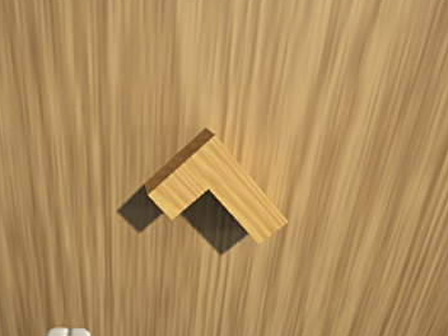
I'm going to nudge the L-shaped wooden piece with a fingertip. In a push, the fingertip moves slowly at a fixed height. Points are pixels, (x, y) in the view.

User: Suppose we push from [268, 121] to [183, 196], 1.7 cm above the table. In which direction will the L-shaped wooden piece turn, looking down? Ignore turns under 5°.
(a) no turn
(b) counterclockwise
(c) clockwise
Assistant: b
